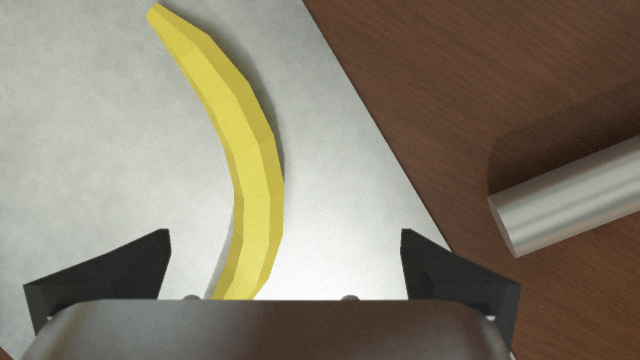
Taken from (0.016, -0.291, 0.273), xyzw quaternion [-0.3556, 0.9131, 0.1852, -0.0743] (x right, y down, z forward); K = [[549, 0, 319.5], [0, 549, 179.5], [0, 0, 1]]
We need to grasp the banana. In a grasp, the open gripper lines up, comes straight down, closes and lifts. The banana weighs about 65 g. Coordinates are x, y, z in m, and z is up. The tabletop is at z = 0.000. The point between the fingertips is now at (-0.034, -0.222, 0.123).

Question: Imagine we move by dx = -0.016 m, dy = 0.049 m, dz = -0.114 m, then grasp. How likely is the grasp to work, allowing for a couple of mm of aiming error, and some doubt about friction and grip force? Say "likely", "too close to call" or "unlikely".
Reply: likely
